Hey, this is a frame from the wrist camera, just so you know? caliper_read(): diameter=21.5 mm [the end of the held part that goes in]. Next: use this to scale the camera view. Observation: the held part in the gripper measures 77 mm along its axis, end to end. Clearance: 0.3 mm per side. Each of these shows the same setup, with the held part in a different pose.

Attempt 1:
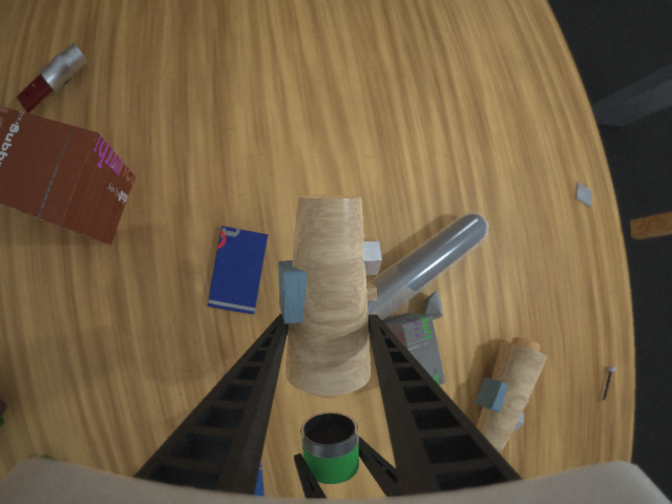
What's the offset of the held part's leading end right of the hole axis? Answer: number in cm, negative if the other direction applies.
0.07

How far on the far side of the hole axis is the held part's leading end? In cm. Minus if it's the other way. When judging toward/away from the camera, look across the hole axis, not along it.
0.44

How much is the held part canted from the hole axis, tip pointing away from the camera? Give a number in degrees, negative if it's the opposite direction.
-0.1

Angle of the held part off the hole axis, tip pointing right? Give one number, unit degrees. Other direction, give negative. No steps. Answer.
-3.2

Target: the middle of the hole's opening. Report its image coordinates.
[329, 427]

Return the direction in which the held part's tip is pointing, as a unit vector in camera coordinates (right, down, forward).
[-0.01, 0.98, 0.20]

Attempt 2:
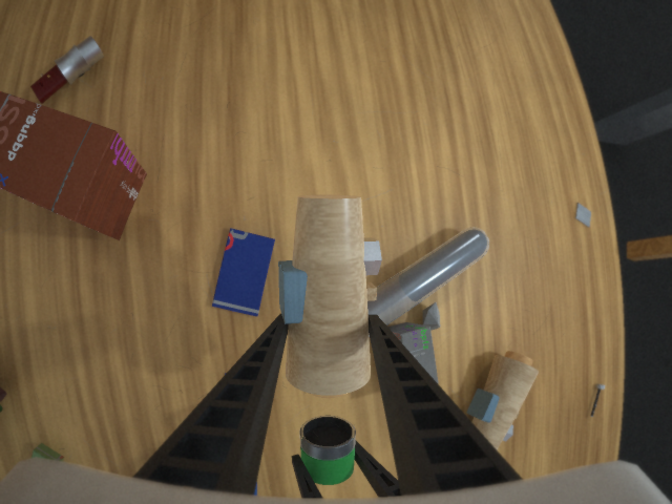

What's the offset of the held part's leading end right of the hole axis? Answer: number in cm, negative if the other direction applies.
0.00

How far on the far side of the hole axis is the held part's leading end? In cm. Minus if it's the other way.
0.01

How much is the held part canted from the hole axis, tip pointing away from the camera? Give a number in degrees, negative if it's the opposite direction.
0.0

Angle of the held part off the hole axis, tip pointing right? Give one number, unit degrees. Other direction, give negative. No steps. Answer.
0.0

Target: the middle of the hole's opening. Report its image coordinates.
[327, 430]

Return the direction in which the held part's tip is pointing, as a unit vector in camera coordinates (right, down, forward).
[-0.01, 0.98, 0.20]

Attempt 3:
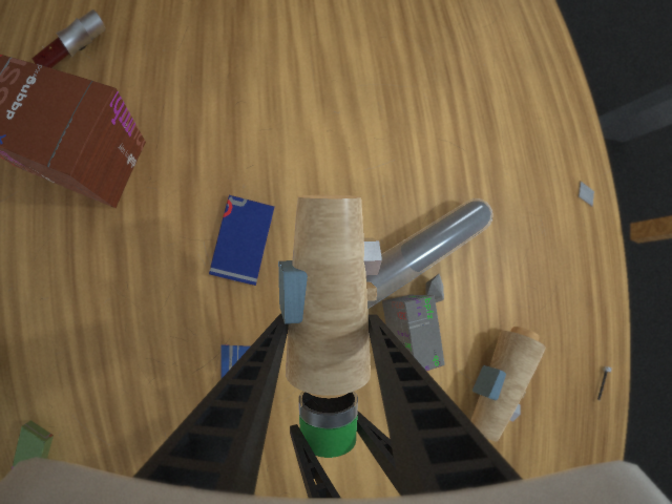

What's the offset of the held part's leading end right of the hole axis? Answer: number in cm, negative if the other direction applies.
-0.02

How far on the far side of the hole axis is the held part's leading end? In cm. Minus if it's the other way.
0.18

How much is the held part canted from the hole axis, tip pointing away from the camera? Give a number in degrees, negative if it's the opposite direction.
0.0

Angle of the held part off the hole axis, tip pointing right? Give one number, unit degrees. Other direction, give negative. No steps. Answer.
0.0

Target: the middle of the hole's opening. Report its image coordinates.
[328, 397]

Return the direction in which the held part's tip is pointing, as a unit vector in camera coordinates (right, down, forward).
[-0.01, 0.98, 0.20]

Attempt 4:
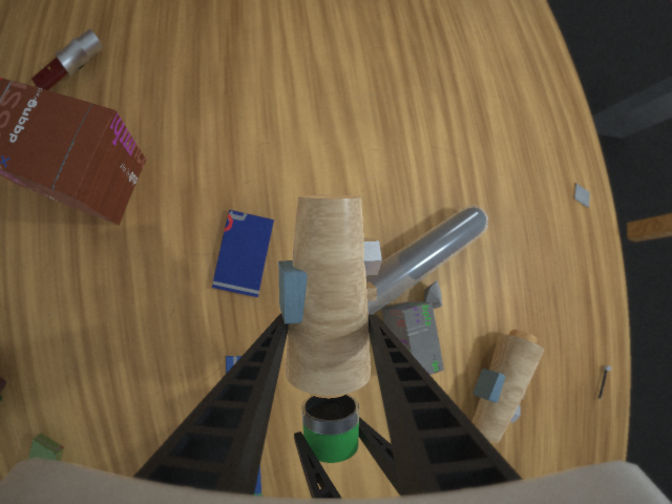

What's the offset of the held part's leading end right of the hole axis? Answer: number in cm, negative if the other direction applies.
-0.08

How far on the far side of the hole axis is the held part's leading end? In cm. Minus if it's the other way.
-0.19

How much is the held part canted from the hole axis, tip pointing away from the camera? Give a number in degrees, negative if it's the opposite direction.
0.6

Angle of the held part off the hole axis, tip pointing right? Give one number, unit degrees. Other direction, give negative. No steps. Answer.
-1.5

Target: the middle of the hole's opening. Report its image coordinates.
[330, 405]

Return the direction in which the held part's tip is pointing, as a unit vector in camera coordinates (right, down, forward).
[-0.01, 0.98, 0.20]

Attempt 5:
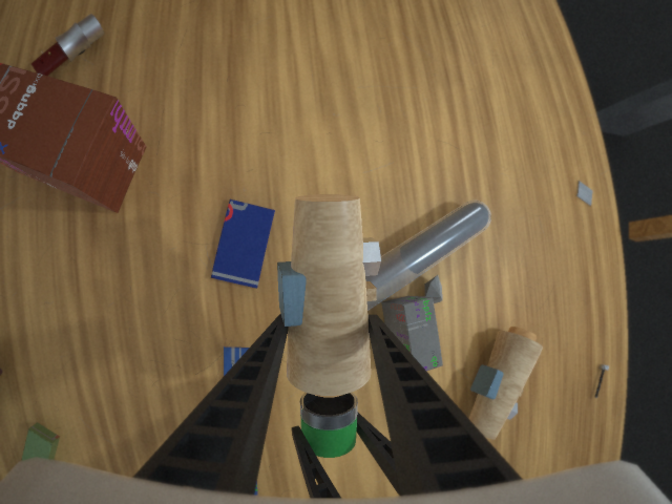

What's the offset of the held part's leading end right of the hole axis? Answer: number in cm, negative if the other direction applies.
0.00

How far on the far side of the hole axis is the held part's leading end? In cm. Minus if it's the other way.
-0.02

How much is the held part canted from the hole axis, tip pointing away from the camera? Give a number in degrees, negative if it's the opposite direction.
1.9

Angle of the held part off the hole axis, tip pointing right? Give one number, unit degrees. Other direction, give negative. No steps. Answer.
0.5

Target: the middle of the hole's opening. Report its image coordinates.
[328, 400]

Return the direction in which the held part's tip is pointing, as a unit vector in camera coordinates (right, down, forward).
[0.00, 0.97, 0.25]

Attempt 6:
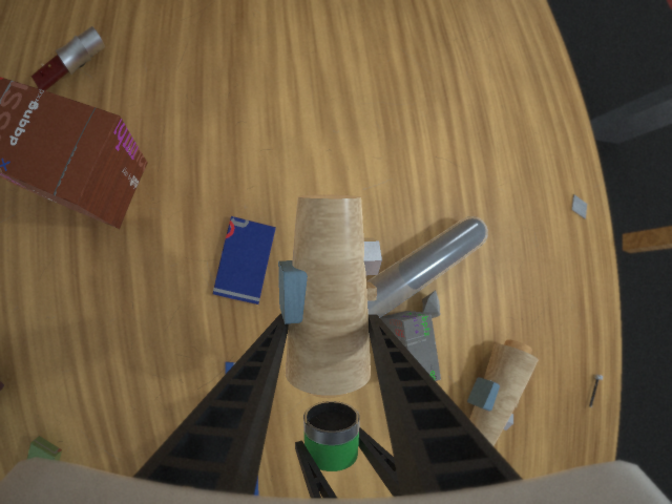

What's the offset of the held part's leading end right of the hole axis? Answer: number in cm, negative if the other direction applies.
-0.17

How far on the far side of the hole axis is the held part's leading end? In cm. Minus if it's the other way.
-0.22

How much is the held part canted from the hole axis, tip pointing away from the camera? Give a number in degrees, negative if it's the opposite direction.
0.0

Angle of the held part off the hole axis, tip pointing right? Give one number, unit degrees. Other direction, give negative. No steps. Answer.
0.0

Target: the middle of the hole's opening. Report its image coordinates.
[331, 415]

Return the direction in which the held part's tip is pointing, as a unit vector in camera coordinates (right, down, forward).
[-0.01, 0.98, 0.20]

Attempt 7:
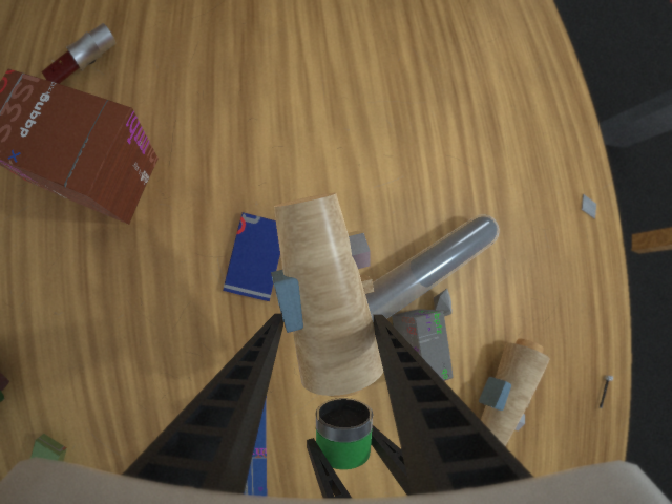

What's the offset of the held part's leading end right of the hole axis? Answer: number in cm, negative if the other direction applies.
0.01

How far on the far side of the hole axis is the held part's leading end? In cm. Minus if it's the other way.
-0.01

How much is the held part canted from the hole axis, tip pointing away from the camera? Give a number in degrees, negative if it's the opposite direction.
2.0

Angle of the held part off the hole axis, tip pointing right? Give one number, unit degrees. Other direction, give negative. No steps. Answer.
11.9

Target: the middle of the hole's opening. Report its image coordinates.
[344, 412]

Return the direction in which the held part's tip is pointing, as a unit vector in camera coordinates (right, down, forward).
[0.20, 0.96, 0.21]

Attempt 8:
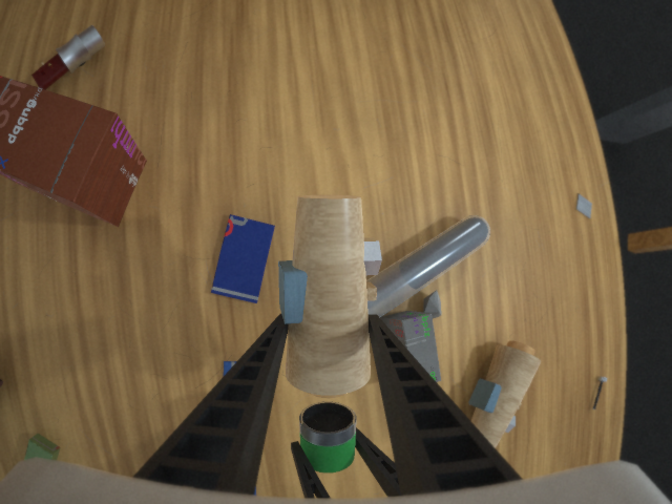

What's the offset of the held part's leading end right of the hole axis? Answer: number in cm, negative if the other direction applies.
0.00

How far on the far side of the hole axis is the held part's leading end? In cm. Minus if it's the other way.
0.00

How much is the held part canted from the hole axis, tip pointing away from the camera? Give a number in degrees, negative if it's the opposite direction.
0.0

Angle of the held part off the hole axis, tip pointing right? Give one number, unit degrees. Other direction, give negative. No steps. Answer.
0.0

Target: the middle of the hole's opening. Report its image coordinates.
[327, 416]

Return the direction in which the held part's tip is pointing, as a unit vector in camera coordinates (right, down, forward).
[-0.01, 0.98, 0.20]
